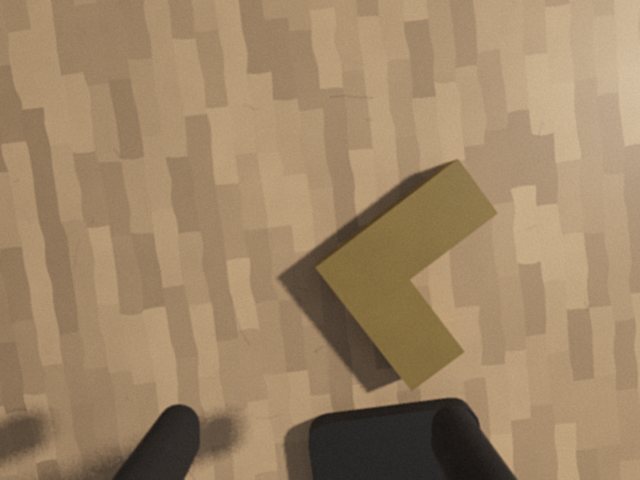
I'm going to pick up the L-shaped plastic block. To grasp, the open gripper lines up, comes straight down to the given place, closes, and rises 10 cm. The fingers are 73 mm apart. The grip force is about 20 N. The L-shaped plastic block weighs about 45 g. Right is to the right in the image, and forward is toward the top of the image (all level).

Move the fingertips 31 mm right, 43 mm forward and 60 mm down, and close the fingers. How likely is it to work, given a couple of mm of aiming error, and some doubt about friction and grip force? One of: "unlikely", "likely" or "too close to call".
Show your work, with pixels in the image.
Open fingertips: (304, 269) and (466, 270)
Their height above the table: 5 mm
Way in: clear.
The fingers overlap it by 10 mm from their tips.
Width at the pads: 51 mm
Once gripped, the pads press on it about 20° from head-on.
Weight: about 45 g
Center of mass: (404, 271), 12 mm horizontally from the middle of where it's gripped
The pads can hold that.
Answer: likely
